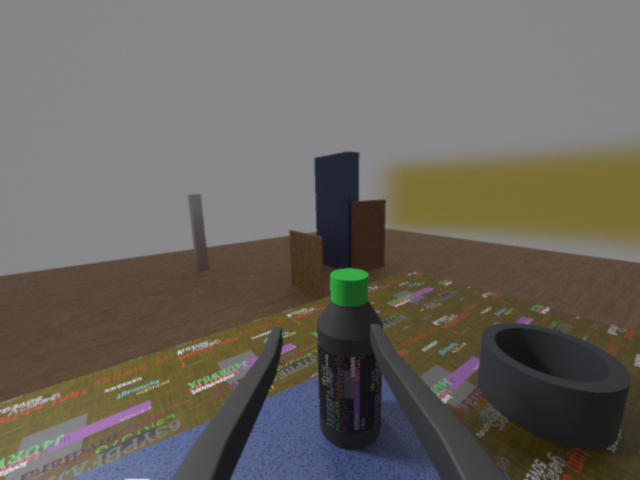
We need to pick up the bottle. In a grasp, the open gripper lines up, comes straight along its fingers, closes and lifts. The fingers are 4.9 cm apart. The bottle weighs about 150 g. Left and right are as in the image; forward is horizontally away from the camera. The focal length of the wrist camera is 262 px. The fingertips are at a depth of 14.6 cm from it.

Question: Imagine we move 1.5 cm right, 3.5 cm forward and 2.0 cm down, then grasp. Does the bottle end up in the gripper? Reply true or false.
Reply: false

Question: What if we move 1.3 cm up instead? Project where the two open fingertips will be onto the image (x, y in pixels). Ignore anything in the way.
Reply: [281, 314] and [370, 312]

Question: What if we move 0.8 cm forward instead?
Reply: [284, 328] and [367, 326]

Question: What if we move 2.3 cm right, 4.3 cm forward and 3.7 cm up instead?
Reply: [321, 251] and [392, 249]

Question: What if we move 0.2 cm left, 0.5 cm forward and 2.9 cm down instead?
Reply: [282, 375] and [364, 372]

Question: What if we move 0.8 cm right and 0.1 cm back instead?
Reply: [297, 336] and [385, 334]

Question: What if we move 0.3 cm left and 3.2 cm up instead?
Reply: [273, 281] and [365, 278]

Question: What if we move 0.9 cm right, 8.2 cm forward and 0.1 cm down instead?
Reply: [306, 285] and [363, 283]
